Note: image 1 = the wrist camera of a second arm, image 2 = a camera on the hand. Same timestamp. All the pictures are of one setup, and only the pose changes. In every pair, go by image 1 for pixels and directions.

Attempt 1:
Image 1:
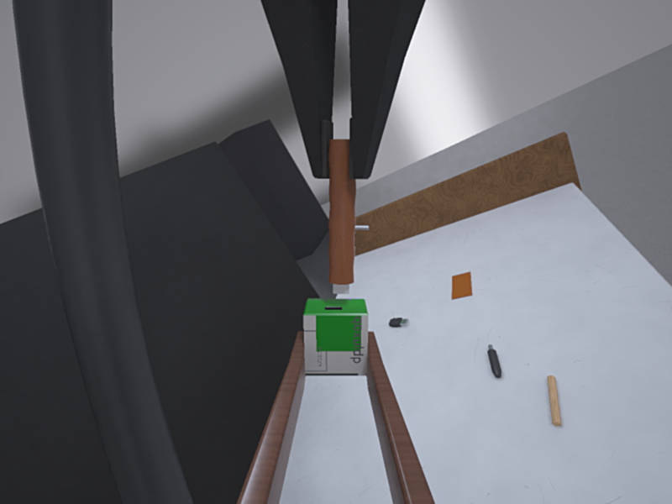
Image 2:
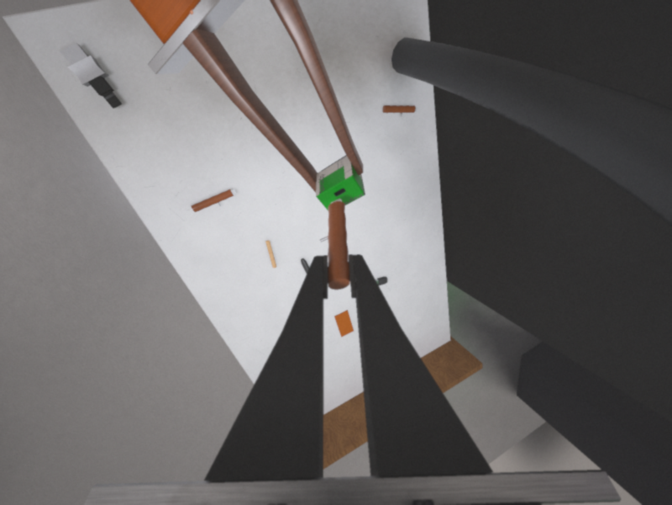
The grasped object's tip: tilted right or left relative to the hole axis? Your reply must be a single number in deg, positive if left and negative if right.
0
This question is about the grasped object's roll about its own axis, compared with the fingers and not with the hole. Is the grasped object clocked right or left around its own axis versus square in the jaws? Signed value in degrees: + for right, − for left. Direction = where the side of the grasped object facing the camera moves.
28
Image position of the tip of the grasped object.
(341, 292)
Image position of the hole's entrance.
(333, 308)
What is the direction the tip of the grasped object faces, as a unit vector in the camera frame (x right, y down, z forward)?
[-0.01, 0.97, 0.26]

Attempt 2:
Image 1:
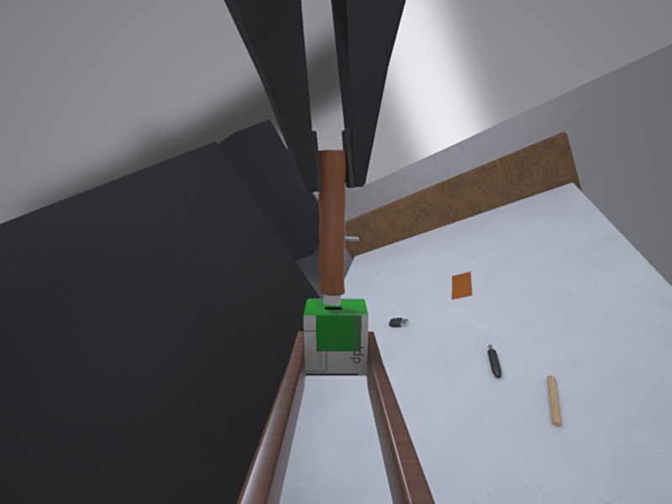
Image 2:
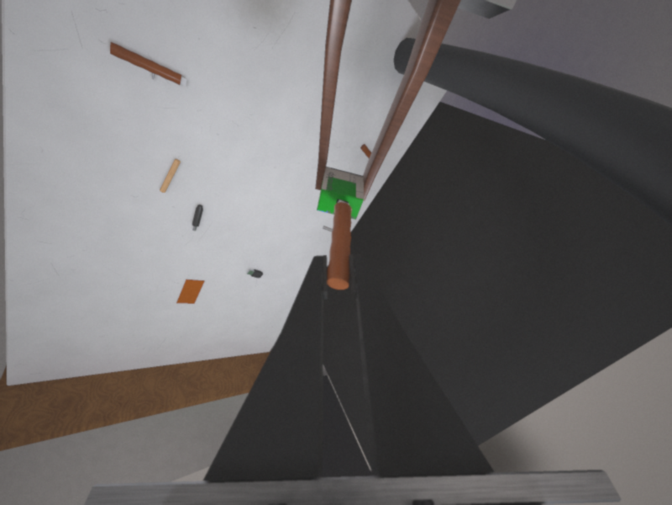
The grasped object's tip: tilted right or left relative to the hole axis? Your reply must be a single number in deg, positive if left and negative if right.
0
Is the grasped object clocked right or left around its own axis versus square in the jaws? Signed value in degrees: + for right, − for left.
-25
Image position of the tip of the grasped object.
(332, 303)
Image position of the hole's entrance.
(333, 308)
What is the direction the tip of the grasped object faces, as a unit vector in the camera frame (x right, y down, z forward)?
[0.00, 0.97, 0.25]
